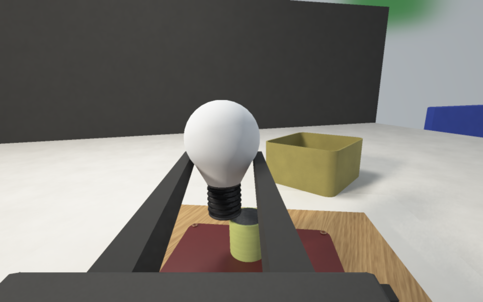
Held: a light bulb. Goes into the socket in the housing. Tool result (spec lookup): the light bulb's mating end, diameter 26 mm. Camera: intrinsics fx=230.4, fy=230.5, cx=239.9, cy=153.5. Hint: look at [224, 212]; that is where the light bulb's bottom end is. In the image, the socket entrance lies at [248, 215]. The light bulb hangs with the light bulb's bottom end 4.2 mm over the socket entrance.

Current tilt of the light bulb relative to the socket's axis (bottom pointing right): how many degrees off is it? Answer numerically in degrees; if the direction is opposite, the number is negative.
-1

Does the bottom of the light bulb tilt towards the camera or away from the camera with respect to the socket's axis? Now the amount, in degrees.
0°

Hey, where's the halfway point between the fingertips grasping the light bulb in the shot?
[223, 156]

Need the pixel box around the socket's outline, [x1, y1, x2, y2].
[230, 207, 265, 225]

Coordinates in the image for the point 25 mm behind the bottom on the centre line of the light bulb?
[223, 181]

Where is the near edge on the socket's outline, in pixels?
[249, 225]

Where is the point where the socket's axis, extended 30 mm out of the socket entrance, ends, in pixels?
[247, 179]

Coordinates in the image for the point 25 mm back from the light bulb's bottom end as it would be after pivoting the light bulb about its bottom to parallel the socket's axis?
[223, 181]

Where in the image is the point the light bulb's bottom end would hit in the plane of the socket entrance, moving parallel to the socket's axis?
[225, 217]
